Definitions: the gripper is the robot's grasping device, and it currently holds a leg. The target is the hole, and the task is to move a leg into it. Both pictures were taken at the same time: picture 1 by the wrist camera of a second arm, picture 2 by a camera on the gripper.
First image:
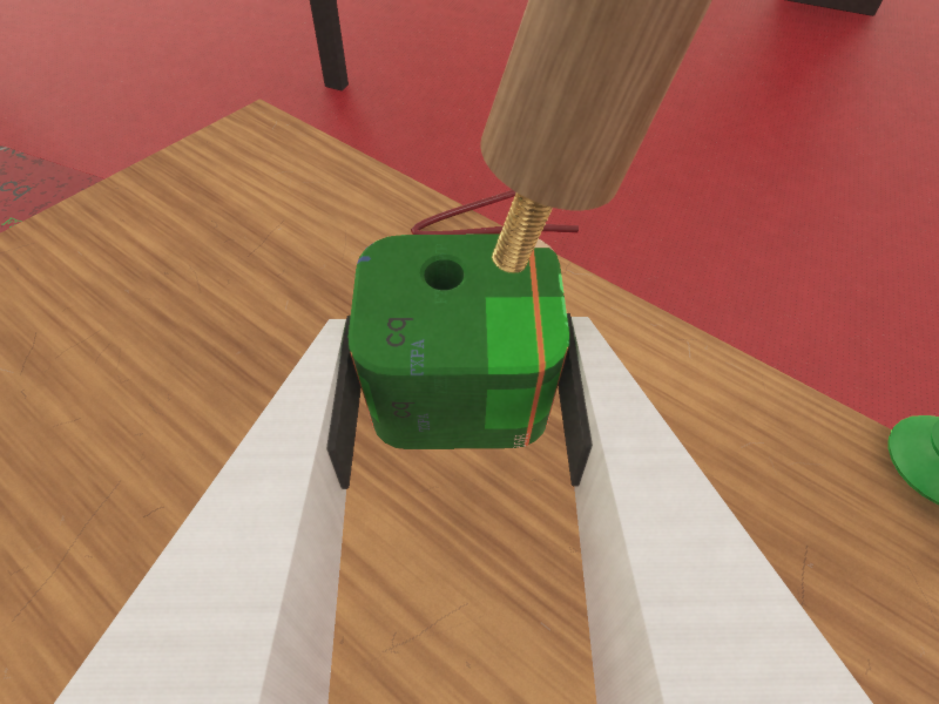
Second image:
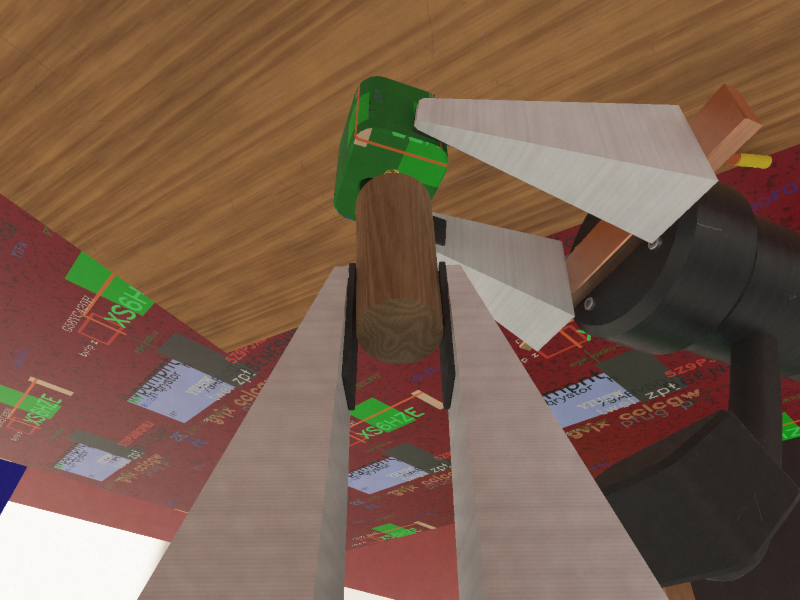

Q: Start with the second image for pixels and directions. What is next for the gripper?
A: Swing the leg's back end 14° away from the camera, pivoting on its tip. Shift the leg 6.7 mm left and 9.4 mm away from the camera. Then slide it straight in.
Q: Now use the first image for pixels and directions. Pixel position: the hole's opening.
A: (443, 272)
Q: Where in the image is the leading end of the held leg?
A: (509, 260)
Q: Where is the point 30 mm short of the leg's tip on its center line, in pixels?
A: (579, 91)
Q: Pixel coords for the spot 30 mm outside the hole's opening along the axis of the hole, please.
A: (437, 125)
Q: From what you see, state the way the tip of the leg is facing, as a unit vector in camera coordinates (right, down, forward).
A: [-0.24, 0.57, 0.78]
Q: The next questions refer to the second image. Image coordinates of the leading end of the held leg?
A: (392, 178)
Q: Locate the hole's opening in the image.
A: (370, 188)
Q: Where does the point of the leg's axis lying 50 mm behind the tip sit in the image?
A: (396, 272)
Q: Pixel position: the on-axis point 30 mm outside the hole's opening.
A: (367, 256)
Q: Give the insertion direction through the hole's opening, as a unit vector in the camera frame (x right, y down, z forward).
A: [-0.01, -0.79, 0.61]
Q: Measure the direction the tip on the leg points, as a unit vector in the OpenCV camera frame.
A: [-0.03, -0.62, 0.79]
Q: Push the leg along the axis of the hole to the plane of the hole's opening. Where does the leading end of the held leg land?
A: (392, 164)
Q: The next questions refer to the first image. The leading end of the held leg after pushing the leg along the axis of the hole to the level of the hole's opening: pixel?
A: (506, 287)
